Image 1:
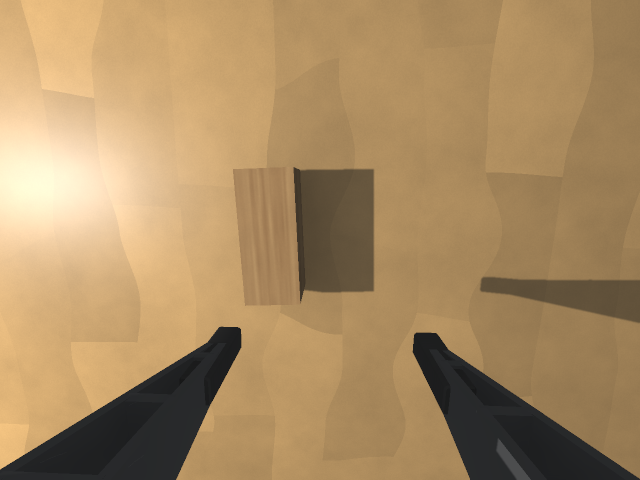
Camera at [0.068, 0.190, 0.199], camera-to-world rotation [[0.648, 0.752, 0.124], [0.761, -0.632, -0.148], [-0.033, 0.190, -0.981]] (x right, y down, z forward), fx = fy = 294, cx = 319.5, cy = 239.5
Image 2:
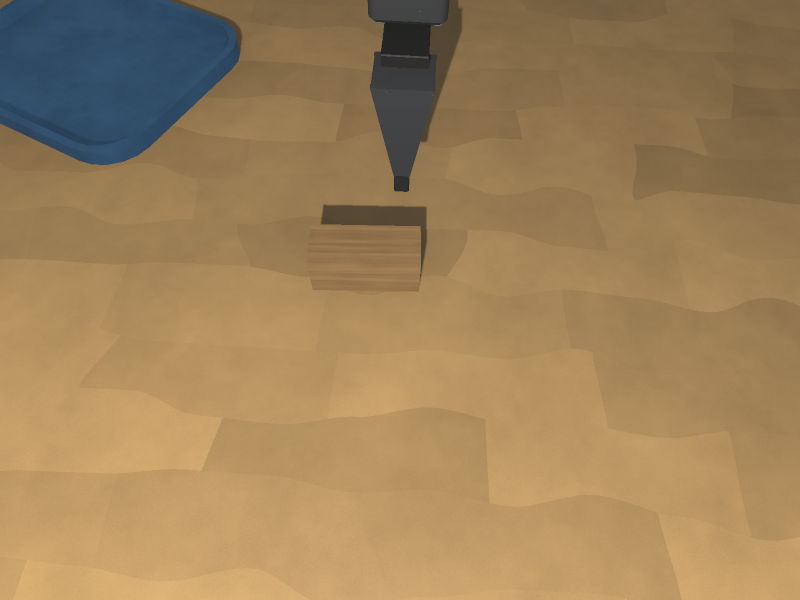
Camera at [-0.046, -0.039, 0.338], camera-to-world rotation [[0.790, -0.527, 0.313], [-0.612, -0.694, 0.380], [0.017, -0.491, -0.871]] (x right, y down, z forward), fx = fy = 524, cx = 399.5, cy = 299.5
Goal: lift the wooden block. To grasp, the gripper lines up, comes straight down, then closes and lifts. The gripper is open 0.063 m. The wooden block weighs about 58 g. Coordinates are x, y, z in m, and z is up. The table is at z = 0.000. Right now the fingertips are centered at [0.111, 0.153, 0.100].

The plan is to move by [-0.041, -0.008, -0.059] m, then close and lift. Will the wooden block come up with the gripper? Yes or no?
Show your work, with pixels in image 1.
Open fingertips: [212, 238] and [326, 240]
Their height above the table: 0.041 m
Way in: clear.
Between the pads: nothing. They close 0.004 m short of it.
Answer: No

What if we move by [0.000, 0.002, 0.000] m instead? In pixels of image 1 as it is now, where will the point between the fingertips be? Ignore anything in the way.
[330, 337]

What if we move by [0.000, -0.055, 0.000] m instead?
[220, 420]

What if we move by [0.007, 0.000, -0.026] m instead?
[336, 320]

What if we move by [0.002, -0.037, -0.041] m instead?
[275, 343]

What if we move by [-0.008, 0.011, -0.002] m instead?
[336, 304]

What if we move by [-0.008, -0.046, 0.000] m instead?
[222, 393]

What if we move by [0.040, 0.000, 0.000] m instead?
[393, 413]

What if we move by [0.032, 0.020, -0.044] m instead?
[396, 317]
